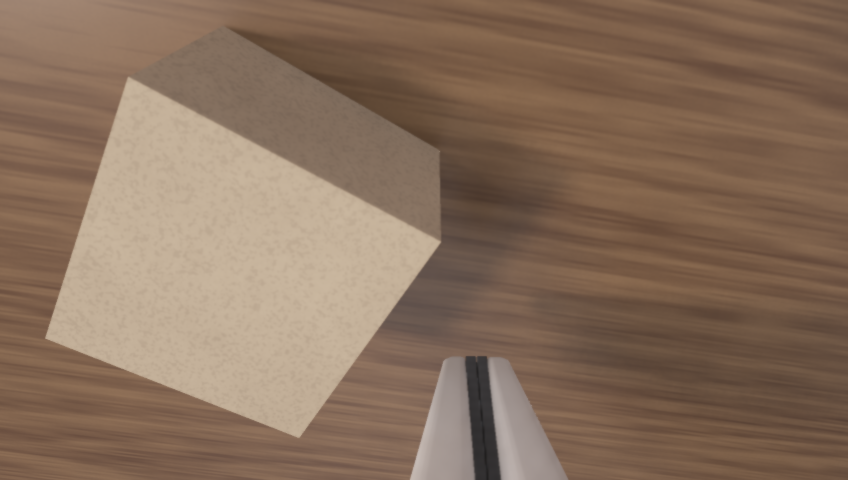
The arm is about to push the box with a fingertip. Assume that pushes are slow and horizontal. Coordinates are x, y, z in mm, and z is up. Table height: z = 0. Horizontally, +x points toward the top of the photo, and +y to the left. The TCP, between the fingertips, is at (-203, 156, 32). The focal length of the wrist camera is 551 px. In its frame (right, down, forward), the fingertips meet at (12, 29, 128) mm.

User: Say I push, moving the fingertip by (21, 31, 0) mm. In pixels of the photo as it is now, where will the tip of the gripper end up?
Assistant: (334, 290)

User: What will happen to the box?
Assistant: It slides along with almost no turn.
